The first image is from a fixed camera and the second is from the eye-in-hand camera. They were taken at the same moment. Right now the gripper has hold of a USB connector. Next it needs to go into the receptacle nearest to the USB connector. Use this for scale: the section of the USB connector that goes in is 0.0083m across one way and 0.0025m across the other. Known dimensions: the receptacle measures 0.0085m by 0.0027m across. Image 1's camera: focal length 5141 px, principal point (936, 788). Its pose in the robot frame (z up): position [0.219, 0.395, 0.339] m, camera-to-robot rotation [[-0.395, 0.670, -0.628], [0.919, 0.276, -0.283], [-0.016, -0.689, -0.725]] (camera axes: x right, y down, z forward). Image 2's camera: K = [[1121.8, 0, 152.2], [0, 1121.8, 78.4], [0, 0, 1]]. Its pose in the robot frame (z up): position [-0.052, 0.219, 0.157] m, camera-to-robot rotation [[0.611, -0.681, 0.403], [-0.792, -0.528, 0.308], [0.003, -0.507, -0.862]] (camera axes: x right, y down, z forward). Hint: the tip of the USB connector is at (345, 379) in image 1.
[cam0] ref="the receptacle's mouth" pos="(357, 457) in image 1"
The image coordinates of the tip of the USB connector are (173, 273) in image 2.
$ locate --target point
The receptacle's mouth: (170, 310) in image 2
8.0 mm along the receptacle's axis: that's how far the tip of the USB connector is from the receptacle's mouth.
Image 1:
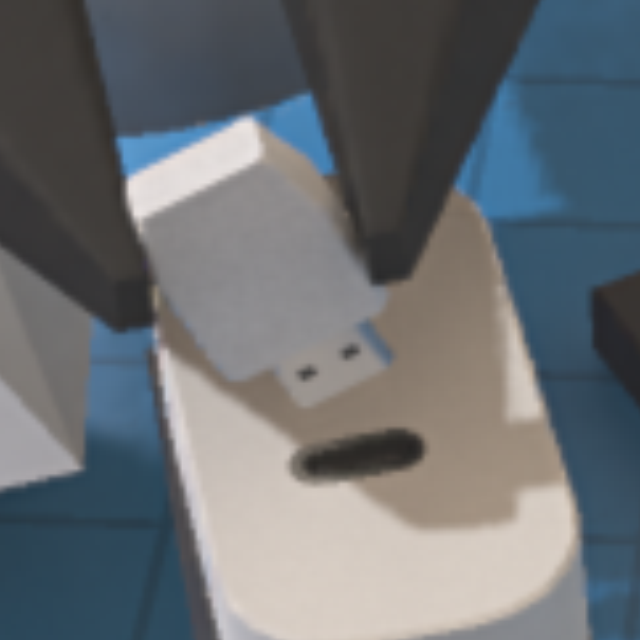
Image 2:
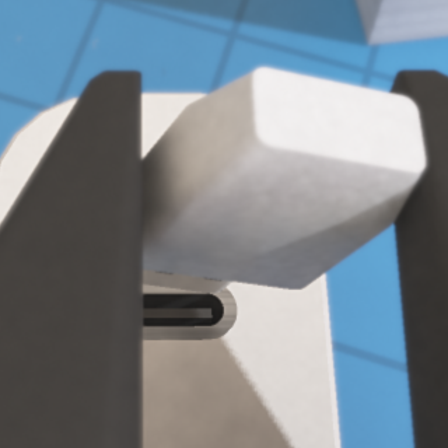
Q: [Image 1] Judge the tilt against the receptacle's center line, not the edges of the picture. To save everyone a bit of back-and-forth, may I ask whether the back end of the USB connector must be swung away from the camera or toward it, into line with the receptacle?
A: Away

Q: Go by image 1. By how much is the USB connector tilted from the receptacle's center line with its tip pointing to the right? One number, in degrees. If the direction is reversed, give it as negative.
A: 21

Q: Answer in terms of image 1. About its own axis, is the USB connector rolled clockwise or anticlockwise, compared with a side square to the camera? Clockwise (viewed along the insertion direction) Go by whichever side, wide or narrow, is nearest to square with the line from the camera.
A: clockwise

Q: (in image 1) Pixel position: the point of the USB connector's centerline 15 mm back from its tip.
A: (254, 252)

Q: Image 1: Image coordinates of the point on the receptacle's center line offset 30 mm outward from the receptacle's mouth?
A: (316, 152)

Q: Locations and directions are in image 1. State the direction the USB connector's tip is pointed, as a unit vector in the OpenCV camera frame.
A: [0.36, 0.56, 0.74]

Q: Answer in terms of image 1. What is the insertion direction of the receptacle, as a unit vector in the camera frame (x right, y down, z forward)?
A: [0.02, 0.69, 0.72]

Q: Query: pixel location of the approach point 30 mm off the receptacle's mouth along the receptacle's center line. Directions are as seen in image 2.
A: (179, 133)

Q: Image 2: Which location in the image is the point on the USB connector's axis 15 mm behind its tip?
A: (264, 189)

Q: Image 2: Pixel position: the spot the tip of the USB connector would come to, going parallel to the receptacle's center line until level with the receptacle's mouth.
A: (171, 309)

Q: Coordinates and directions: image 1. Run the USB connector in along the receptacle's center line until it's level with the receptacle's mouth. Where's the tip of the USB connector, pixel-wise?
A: (356, 457)

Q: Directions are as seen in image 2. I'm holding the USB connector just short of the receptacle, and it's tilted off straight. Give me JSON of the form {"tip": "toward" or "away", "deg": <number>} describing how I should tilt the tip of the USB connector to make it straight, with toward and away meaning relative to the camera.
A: {"tip": "away", "deg": 2}
